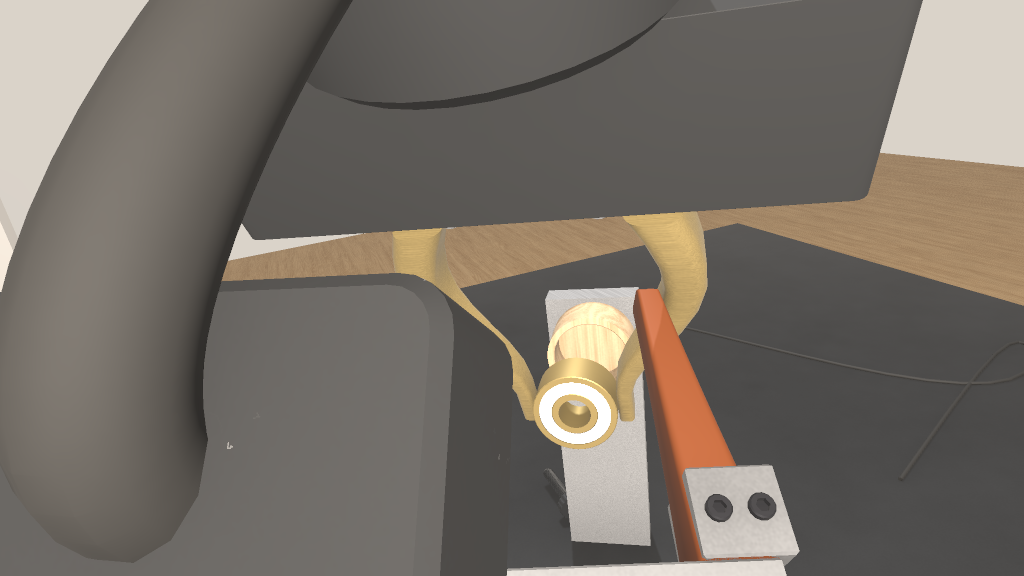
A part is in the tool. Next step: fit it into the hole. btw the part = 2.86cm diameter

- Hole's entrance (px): (590, 358)
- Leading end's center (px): (578, 393)
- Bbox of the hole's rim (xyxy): [554, 324, 627, 389]
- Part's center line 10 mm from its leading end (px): (575, 408)
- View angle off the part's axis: 31.9°
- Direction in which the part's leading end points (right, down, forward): [0.21, -0.38, 0.90]
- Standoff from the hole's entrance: 26.9 mm
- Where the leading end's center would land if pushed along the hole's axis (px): (586, 357)
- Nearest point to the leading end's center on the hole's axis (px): (583, 393)

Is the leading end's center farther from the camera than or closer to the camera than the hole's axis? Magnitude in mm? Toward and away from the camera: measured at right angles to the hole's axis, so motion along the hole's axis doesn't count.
0.2 mm farther

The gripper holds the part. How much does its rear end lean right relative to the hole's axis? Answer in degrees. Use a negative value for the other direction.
+0.1
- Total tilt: 0.1°
